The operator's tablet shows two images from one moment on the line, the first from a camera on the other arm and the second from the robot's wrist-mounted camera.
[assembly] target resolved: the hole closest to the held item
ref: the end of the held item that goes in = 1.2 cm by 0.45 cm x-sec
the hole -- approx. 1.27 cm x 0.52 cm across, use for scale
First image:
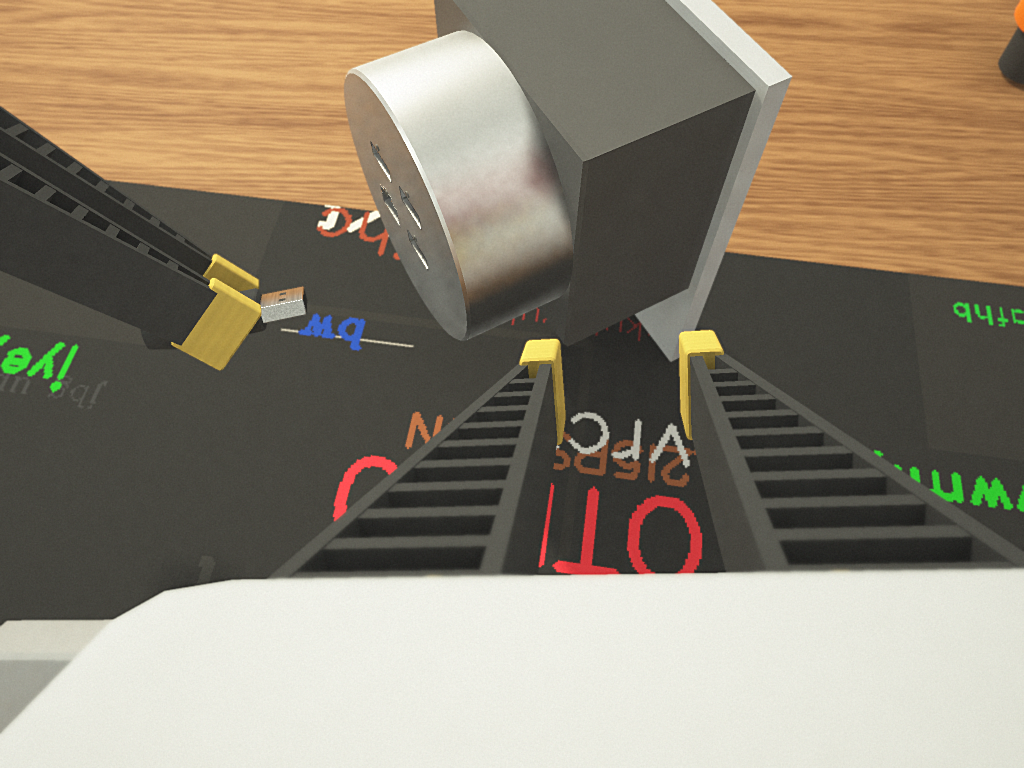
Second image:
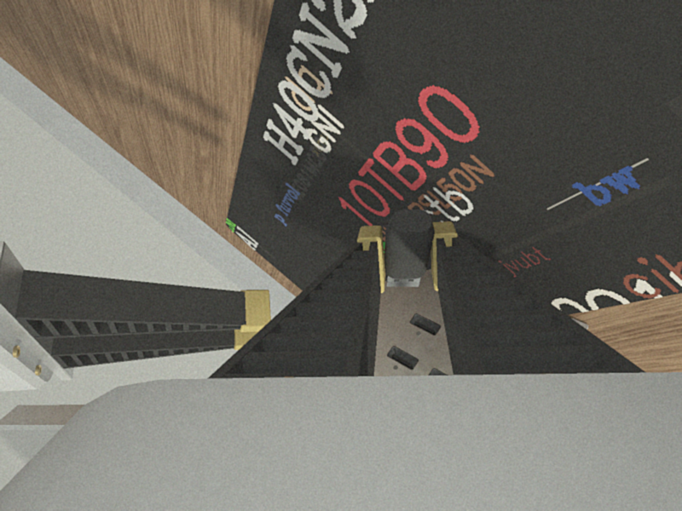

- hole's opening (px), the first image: x=417, y=250
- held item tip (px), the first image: x=305, y=300
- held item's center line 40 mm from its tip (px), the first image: x=158, y=330
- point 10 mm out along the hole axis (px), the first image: x=387, y=263
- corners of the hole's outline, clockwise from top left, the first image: x=407, y=229, x=426, y=259, x=428, y=270, x=409, y=240
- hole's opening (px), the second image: x=425, y=324
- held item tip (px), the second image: x=402, y=281
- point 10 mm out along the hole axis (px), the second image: x=422, y=312
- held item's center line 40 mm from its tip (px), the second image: x=411, y=225
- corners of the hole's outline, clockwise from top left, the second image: x=415, y=313, x=441, y=326, x=434, y=335, x=409, y=322
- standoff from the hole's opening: 36 mm
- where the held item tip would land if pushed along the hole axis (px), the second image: x=413, y=327
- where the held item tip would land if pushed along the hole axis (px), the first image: x=421, y=250
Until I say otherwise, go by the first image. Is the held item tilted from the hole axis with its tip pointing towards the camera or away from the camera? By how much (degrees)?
towards, 8 degrees
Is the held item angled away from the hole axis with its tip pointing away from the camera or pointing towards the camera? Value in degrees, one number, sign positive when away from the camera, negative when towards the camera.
-8
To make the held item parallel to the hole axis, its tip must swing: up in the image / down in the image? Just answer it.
up
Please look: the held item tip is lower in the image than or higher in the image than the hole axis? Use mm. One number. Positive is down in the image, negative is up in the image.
1
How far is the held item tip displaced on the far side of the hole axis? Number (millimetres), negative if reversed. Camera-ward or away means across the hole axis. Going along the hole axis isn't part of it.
-5
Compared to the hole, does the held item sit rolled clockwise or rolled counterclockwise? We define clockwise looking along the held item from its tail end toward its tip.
counterclockwise
